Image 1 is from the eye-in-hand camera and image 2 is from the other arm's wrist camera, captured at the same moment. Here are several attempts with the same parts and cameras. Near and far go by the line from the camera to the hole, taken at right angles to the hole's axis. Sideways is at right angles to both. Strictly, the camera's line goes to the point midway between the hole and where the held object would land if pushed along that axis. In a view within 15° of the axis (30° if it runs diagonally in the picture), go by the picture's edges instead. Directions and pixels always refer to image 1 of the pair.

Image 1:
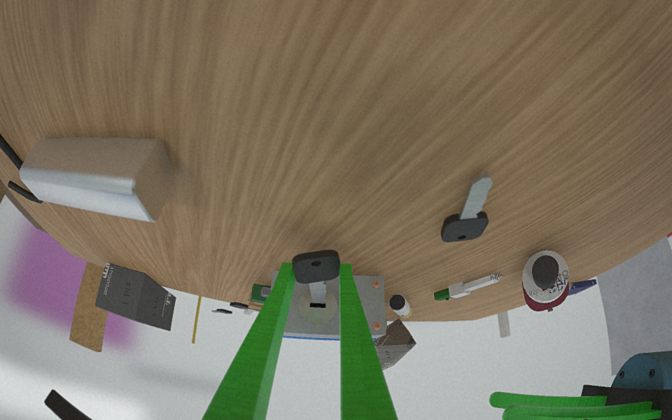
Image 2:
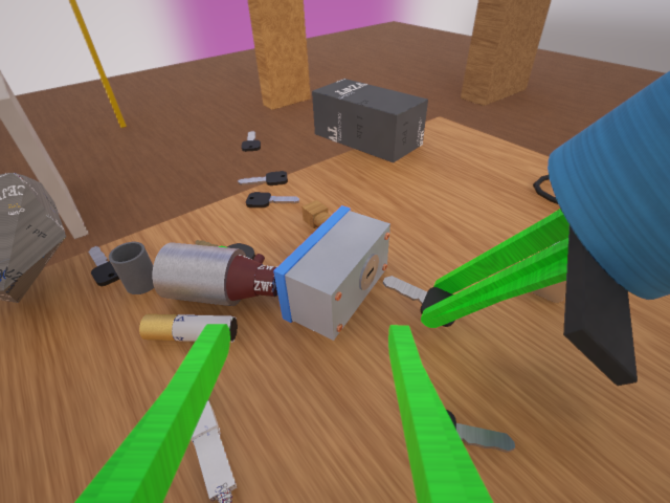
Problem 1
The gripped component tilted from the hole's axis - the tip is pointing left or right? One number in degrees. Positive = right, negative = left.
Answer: 5

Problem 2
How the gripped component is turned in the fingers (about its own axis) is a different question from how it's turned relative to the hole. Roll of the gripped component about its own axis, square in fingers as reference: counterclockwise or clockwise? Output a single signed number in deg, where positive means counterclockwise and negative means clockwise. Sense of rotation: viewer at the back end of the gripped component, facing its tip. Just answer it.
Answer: 11

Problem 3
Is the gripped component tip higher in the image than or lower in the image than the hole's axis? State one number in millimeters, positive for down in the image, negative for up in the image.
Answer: -0.8

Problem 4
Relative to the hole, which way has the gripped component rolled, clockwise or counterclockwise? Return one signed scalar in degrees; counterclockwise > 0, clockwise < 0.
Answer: 11

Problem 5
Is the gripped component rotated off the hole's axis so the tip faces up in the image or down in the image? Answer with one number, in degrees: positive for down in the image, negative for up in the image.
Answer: 11

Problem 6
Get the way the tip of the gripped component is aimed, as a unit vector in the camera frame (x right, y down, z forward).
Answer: [-0.01, 0.67, 0.74]

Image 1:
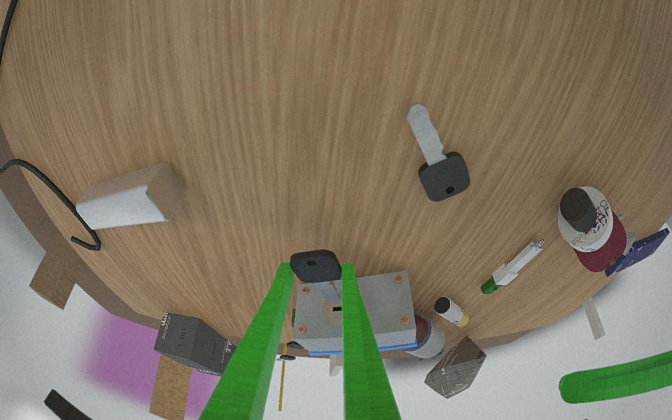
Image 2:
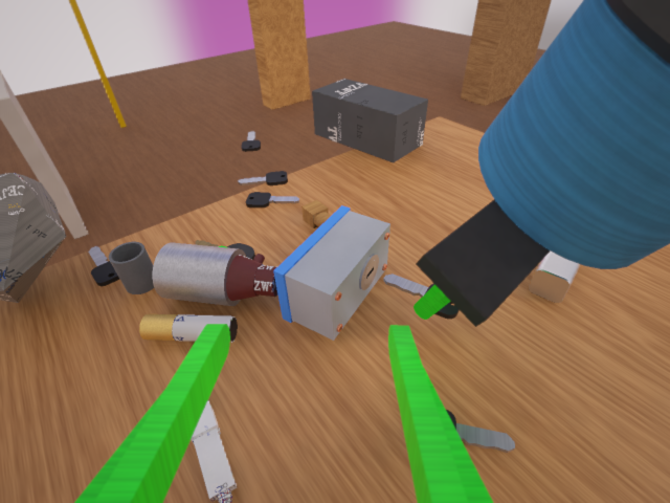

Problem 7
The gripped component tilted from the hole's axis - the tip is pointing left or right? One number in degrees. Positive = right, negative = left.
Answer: 0

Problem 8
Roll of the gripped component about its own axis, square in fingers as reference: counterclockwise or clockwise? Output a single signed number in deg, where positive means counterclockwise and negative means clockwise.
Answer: 0

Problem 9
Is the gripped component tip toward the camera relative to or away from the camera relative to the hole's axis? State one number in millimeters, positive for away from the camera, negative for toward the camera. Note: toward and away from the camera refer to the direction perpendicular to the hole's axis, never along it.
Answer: 0.0

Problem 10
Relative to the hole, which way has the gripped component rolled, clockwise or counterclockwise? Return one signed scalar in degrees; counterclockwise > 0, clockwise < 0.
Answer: 0

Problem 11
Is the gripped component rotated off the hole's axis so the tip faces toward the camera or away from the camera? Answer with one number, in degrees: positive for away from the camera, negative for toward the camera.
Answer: 0

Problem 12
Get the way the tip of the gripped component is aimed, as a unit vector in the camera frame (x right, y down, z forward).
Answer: [0.25, 0.68, 0.69]

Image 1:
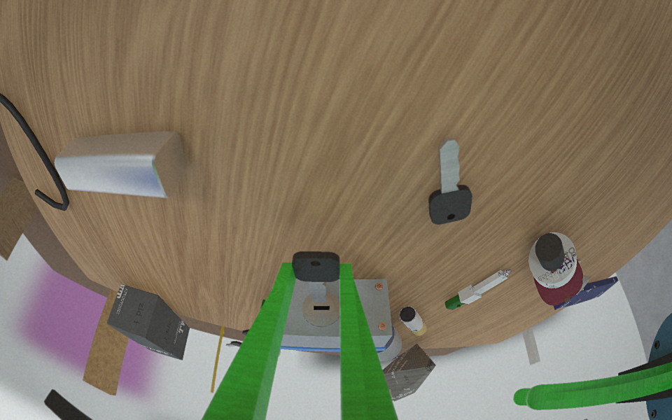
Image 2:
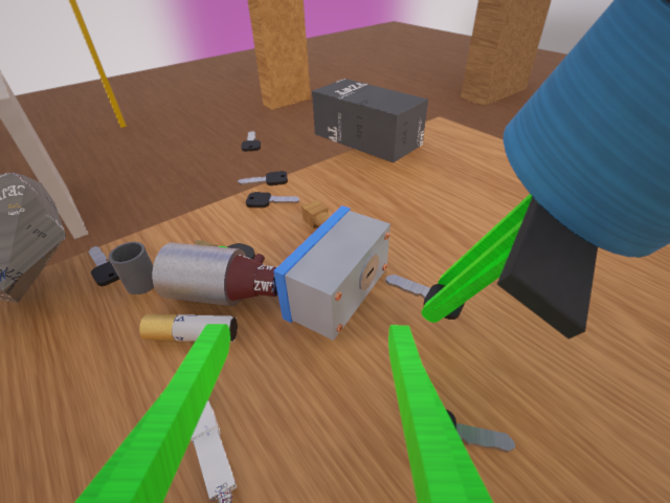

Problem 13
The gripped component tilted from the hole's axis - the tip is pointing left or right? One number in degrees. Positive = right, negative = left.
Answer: 0

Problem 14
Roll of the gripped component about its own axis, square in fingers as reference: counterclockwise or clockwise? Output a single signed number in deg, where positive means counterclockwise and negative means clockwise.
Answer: 0

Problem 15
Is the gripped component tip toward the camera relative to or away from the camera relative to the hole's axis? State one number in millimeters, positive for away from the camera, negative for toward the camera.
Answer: 0.0

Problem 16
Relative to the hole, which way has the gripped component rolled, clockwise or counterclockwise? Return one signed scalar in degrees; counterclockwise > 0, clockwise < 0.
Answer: 0

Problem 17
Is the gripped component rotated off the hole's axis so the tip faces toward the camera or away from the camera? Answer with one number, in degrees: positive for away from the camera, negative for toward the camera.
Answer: 0

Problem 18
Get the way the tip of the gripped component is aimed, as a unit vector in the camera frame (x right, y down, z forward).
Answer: [-0.01, 0.67, 0.74]

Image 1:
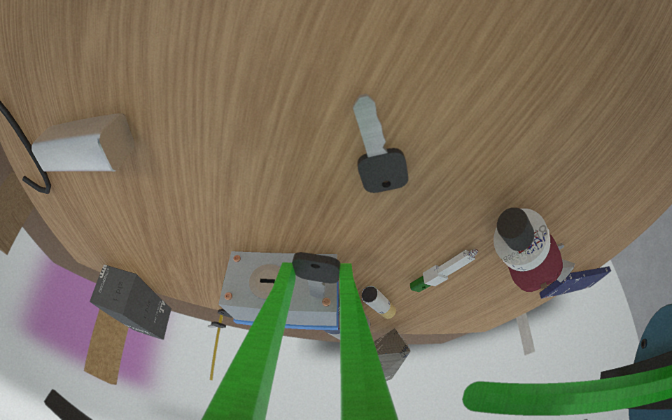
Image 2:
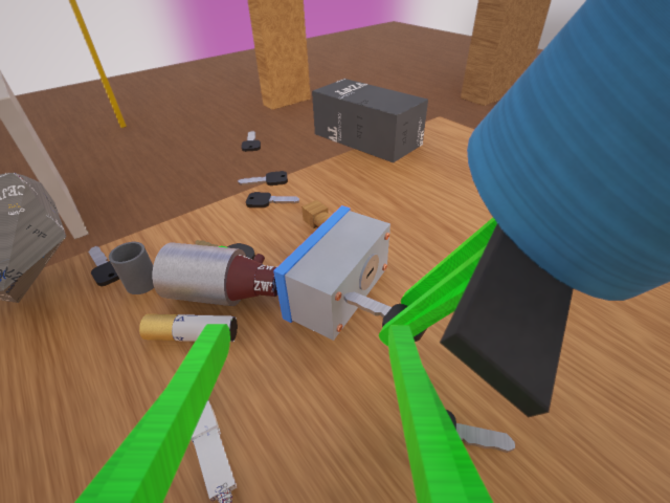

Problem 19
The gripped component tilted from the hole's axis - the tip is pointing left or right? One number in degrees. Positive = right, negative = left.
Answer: -1

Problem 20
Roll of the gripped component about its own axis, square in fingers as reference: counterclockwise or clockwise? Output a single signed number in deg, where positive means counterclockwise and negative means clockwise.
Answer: -8

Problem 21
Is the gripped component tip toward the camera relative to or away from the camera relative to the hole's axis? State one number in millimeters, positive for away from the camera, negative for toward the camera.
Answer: -20.0

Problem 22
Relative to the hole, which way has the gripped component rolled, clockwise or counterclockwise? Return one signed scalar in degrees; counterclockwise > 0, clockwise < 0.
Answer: -8

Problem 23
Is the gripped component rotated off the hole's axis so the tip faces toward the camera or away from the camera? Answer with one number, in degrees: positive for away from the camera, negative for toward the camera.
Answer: 3

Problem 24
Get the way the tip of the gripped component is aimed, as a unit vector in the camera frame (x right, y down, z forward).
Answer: [-0.03, 0.61, 0.79]
